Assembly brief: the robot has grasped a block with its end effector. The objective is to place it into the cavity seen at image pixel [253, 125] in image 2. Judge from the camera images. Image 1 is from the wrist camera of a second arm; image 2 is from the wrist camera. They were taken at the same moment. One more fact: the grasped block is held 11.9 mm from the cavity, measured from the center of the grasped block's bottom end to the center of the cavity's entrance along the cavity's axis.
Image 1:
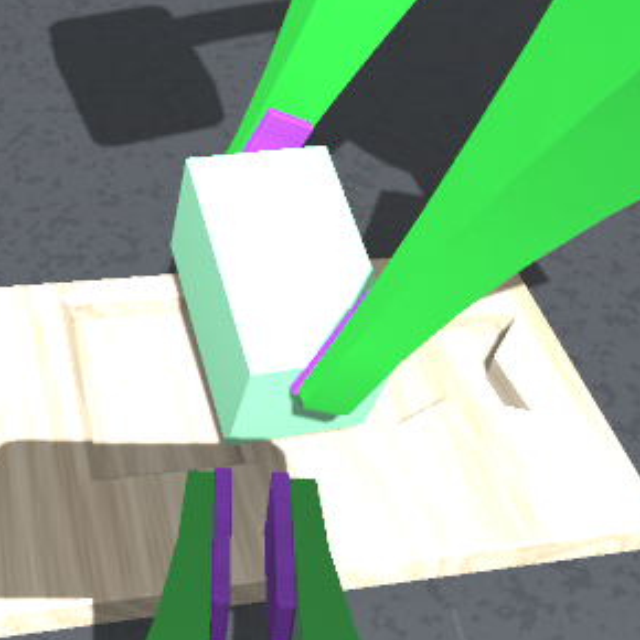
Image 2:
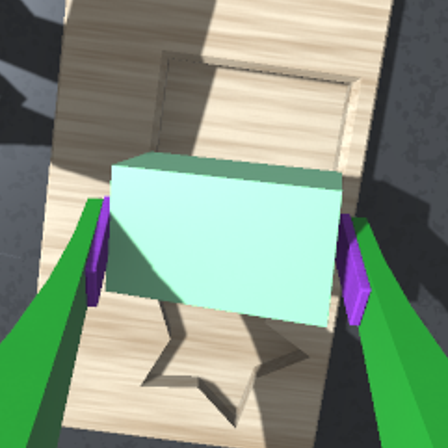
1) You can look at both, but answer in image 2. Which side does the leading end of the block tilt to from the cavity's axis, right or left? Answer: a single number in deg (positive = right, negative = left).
+13
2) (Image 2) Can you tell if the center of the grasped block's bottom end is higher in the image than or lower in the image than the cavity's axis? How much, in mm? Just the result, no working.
lower, 24.2 mm
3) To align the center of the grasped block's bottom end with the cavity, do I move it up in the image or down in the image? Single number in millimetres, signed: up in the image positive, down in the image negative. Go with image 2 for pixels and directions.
+24.2
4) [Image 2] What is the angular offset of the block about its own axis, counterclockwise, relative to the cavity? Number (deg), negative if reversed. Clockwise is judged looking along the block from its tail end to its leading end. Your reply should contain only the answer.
+3
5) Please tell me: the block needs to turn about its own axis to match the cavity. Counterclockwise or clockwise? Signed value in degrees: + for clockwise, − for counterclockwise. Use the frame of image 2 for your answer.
+3
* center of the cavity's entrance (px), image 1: [152, 373]
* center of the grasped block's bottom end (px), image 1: [263, 332]
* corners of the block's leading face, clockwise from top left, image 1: [170, 245], [296, 231], [363, 424], [226, 446]
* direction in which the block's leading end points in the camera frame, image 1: [-0.13, 0.48, 0.87]
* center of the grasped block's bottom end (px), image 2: [238, 216]
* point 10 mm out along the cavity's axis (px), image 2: [256, 129]
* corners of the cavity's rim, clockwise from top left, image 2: [168, 58], [354, 83], [335, 191], [154, 167]
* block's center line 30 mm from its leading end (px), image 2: [216, 244]
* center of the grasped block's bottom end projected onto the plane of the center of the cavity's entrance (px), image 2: [235, 207]
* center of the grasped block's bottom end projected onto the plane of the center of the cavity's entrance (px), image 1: [257, 368]
